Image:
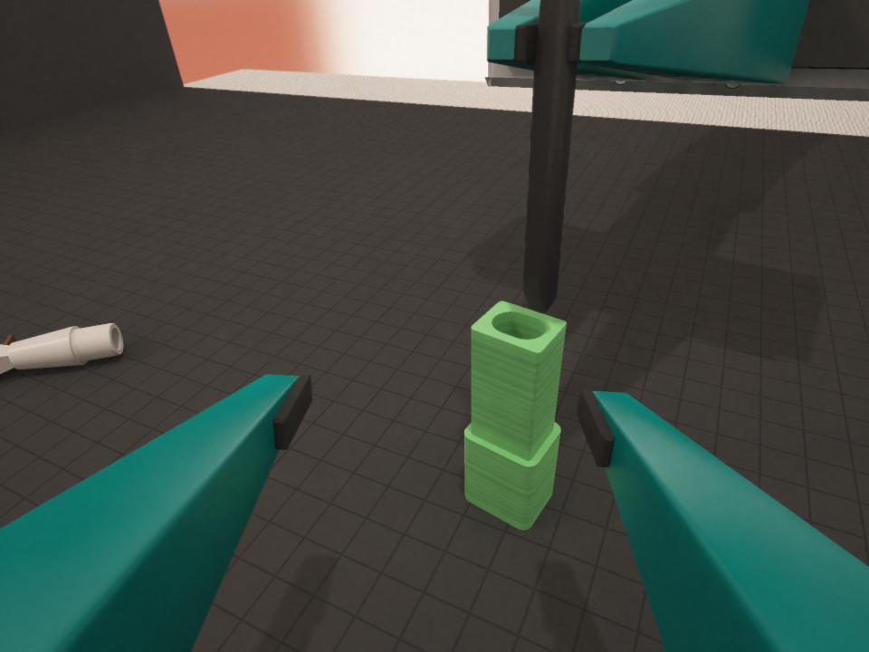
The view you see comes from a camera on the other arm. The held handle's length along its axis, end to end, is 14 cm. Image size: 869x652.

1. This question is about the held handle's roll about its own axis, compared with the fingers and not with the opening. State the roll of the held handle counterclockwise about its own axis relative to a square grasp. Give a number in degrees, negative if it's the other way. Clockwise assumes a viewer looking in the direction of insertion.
-22
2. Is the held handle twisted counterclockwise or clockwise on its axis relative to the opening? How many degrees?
Clockwise, 20°
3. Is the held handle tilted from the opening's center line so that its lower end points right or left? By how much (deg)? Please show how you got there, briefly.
Lower end at (538, 308)
50 mm back along its center line: (555, 69)
If it were straight, that would be at (558, 72)
The difference has a component of 2.8 px left
At about 5.61 px/mm, that's 2.8 / 5.61 = 0.5 mm
Its tail end leans asin(0.5 / 50) = 1° that way, so its lower end points right
Answer: Right, 1°
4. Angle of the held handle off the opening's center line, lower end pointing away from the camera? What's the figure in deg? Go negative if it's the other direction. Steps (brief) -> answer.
If it were straight, the held handle would be seen about 57° from end-on
It's seen about 62° from end-on
Its tail end leans 62 - 57 = 5° away from the camera, so its lower end points toward the camera
Answer: -5
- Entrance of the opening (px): (518, 325)
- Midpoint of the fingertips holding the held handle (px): (546, 44)
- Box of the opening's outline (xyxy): [491, 311, 546, 339]
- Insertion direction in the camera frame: [0.04, 0.81, 0.59]
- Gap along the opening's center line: 5.6 mm
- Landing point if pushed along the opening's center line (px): (536, 327)
